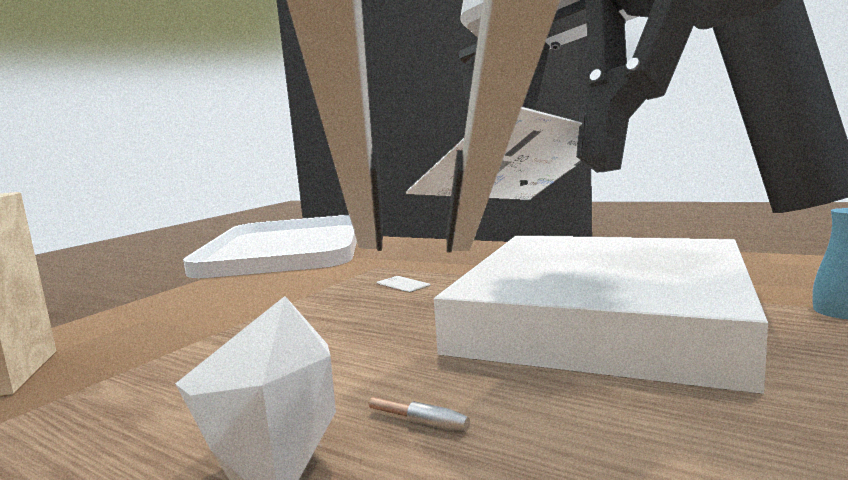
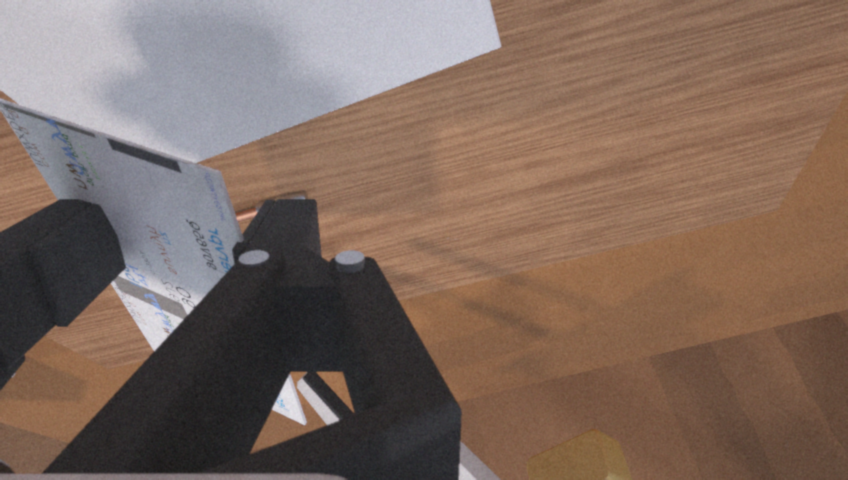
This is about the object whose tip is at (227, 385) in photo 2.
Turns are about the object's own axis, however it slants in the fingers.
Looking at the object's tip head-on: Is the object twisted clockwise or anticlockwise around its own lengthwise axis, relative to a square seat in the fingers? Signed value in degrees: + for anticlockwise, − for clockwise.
+26
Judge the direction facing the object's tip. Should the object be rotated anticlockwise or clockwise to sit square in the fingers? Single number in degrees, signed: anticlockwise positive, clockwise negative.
-26
